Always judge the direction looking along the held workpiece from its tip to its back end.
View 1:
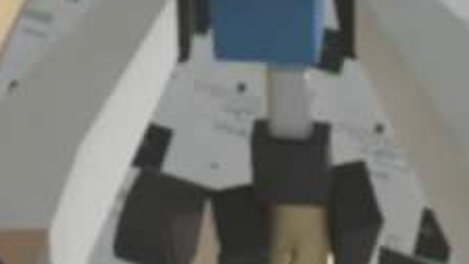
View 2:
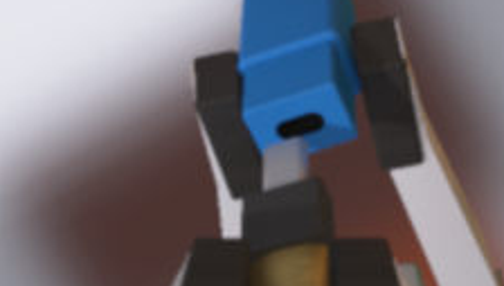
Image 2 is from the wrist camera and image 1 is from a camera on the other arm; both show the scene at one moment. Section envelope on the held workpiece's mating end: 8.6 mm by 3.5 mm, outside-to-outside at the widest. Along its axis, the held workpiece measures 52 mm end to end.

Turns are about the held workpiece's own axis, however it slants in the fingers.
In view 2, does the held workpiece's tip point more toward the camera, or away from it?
Away
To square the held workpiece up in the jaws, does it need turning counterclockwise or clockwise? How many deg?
Counterclockwise, 21.0°
